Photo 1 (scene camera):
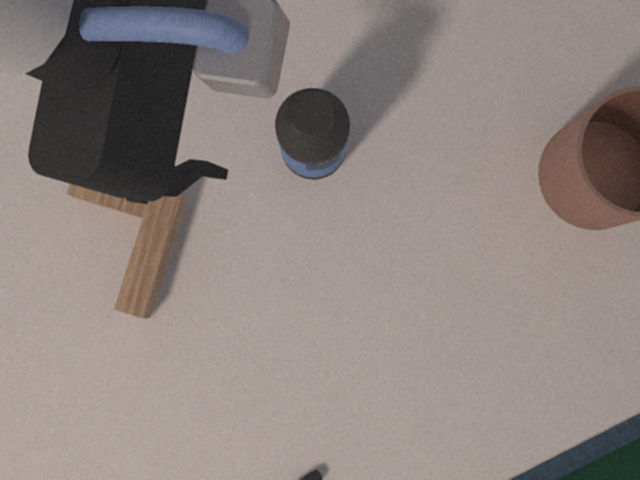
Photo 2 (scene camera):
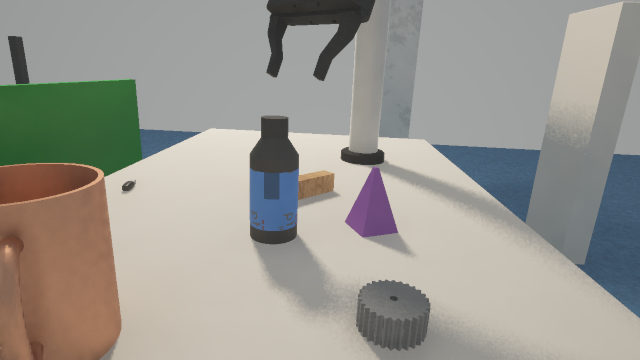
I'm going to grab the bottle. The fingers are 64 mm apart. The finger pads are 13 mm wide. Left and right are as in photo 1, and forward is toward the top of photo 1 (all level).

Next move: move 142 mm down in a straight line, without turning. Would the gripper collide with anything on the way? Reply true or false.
false
